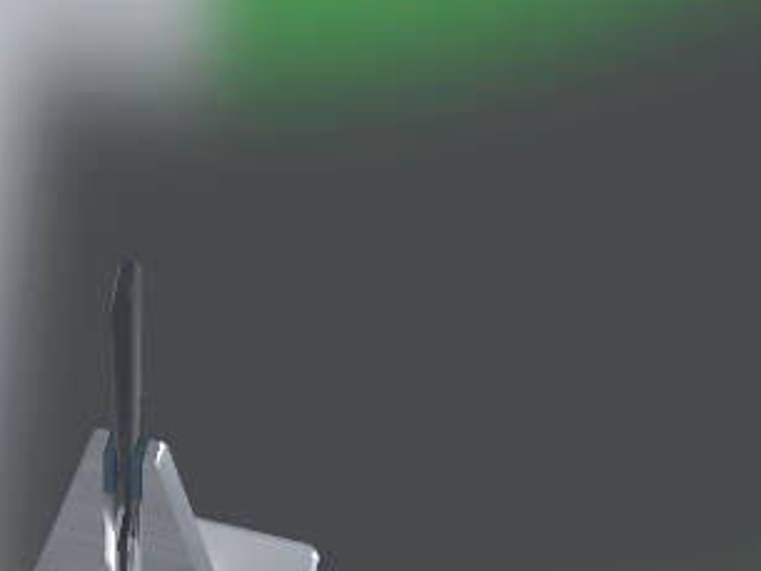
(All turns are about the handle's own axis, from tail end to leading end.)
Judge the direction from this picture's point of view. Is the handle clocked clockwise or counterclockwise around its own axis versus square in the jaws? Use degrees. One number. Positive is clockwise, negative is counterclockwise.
-5

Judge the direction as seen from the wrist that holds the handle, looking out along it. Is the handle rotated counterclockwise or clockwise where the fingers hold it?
Clockwise

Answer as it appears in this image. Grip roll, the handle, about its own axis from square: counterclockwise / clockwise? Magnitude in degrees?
Counterclockwise, 5°
